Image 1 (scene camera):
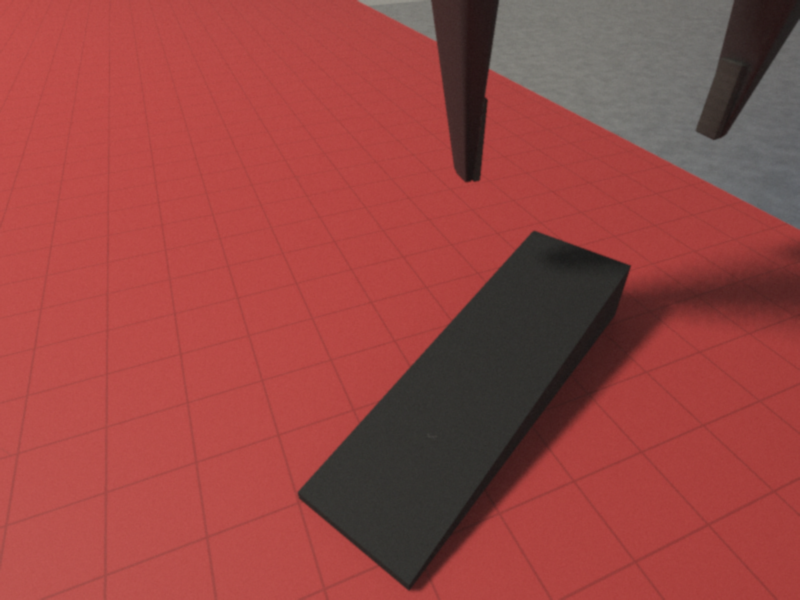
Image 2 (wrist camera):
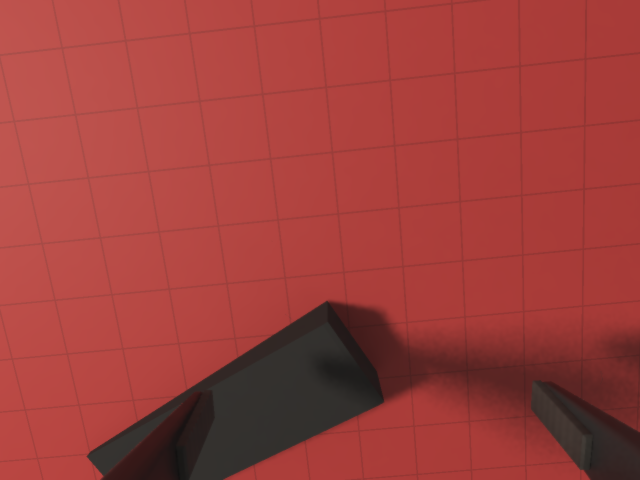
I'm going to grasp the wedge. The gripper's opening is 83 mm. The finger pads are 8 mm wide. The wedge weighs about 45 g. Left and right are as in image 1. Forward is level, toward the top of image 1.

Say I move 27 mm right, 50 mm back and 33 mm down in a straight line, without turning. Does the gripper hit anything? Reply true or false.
false
